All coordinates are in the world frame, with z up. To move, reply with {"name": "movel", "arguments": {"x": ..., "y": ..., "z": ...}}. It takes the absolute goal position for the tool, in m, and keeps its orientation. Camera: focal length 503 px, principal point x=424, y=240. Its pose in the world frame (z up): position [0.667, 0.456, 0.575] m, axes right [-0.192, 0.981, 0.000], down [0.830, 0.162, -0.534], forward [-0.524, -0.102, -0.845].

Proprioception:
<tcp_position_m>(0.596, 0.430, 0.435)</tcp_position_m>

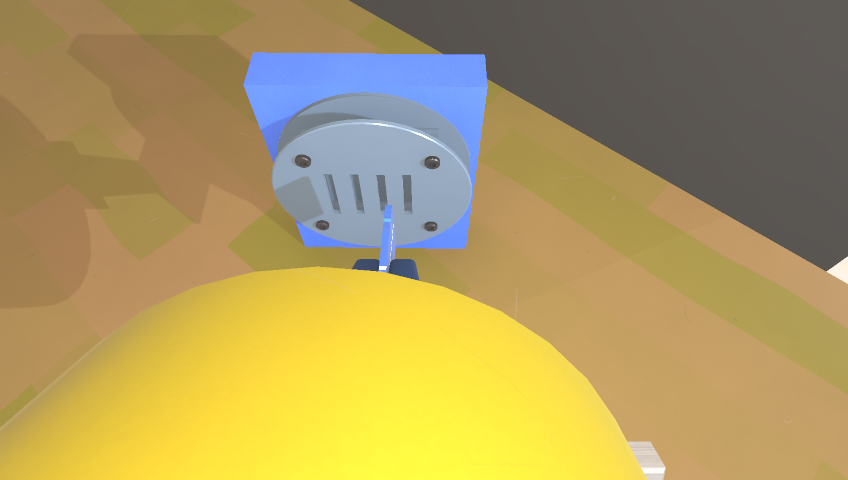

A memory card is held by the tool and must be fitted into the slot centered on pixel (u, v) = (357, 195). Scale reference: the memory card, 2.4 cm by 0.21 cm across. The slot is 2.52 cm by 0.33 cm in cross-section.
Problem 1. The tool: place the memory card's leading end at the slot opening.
{"name": "movel", "arguments": {"x": 0.572, "y": 0.410, "z": 0.416}}
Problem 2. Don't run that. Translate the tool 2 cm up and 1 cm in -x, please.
{"name": "movel", "arguments": {"x": 0.586, "y": 0.430, "z": 0.455}}
